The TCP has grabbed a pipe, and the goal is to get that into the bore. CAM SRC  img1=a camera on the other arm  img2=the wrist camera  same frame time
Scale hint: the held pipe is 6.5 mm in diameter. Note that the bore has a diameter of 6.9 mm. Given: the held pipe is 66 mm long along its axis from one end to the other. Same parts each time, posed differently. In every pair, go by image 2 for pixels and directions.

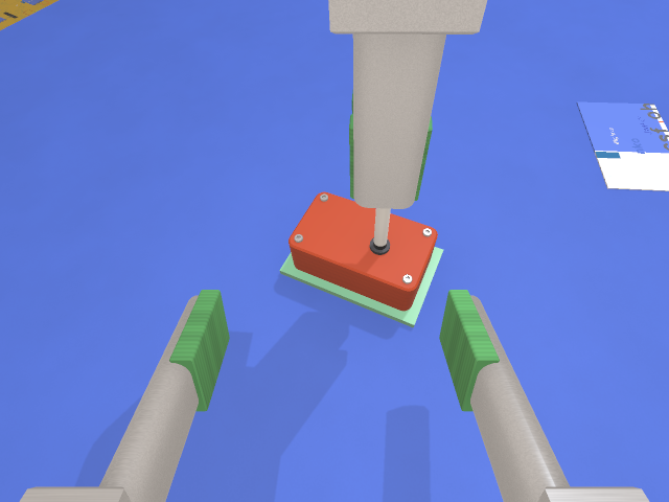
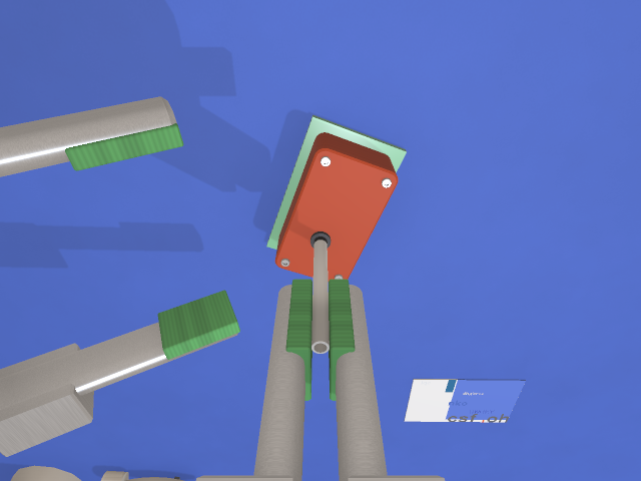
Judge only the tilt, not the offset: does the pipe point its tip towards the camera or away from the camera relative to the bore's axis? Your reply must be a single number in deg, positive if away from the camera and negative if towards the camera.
0
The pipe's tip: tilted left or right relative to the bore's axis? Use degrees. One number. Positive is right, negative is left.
0
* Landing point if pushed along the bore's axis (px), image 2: (320, 242)
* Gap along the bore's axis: 3 mm

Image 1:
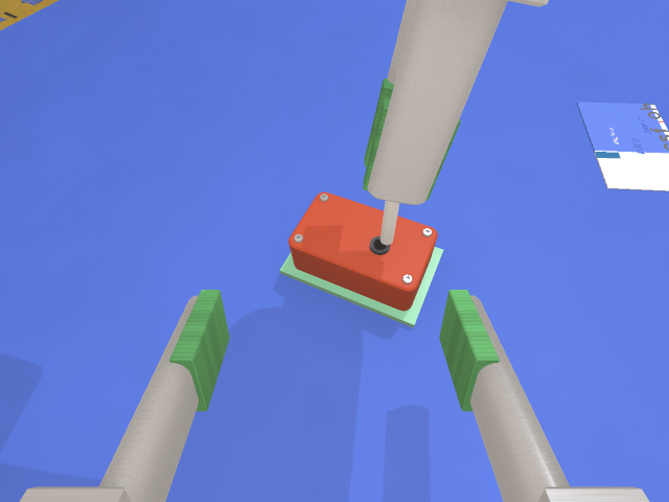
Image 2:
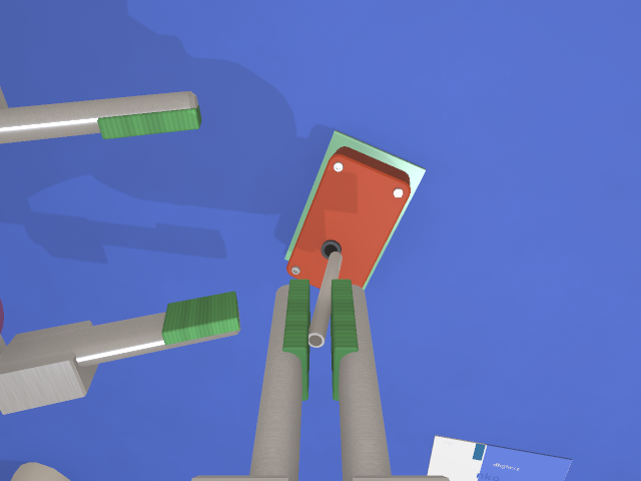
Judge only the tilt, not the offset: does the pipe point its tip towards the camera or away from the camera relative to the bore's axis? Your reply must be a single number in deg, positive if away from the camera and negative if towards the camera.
-1
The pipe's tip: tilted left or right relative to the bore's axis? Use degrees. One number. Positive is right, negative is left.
-3
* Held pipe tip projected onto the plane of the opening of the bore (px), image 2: (335, 257)
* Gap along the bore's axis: 0 mm

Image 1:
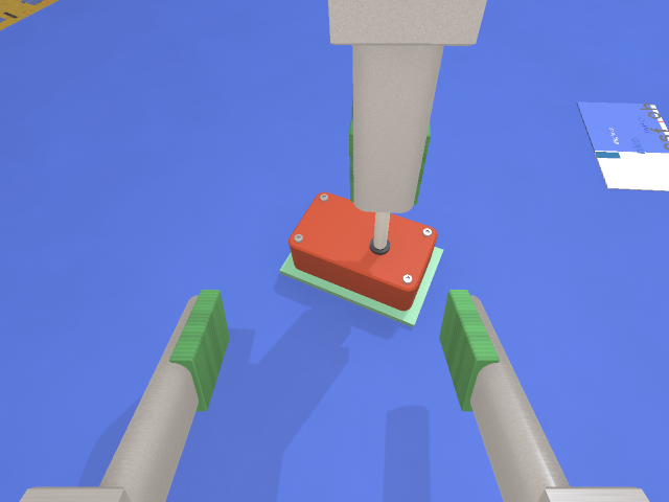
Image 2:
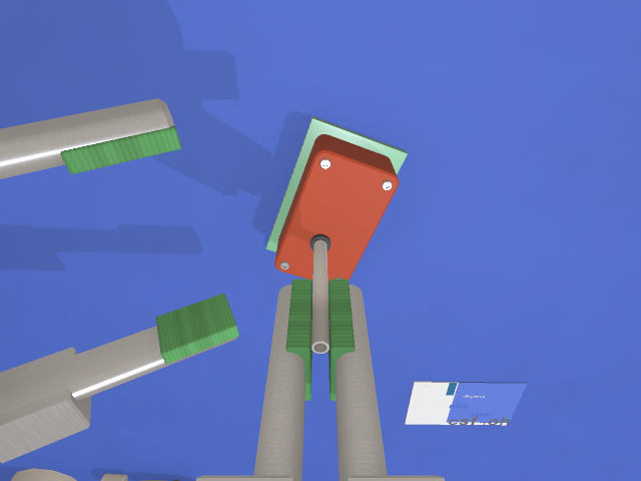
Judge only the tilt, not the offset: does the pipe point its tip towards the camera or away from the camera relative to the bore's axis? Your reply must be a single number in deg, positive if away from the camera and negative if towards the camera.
0
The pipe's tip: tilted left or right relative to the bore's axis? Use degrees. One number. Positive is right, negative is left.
0
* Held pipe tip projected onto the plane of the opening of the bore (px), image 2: (320, 245)
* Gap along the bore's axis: 0 mm

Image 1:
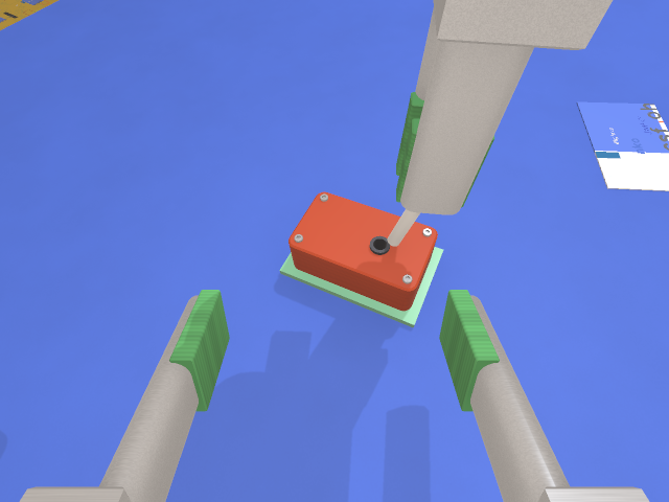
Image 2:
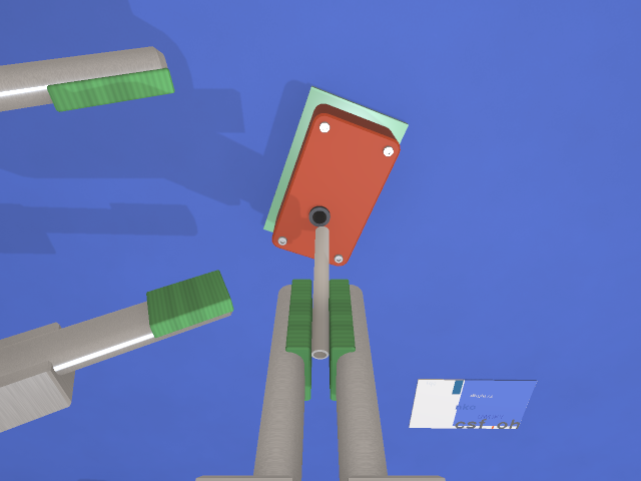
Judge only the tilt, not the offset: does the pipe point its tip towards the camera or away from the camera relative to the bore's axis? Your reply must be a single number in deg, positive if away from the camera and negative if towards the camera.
-15
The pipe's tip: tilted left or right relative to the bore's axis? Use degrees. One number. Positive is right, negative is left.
1
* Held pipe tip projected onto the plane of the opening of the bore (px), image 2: (322, 229)
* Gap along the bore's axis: 2 mm
